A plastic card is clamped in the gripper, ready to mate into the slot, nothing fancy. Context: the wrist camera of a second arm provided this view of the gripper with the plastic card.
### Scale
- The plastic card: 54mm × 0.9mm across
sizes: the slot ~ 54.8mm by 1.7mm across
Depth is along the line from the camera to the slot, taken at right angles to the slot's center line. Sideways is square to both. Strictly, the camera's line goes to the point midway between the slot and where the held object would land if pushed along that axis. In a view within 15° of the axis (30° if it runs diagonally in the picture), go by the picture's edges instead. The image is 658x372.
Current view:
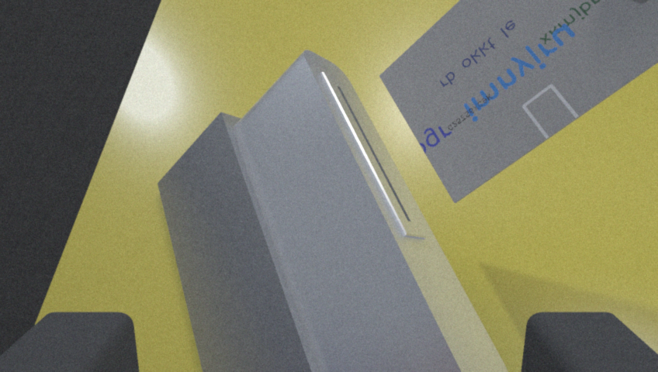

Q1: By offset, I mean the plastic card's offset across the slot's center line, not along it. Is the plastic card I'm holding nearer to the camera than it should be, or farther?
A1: It's farther than it should be.

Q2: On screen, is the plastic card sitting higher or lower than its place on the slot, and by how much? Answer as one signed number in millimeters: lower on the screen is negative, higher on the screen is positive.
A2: -5 mm
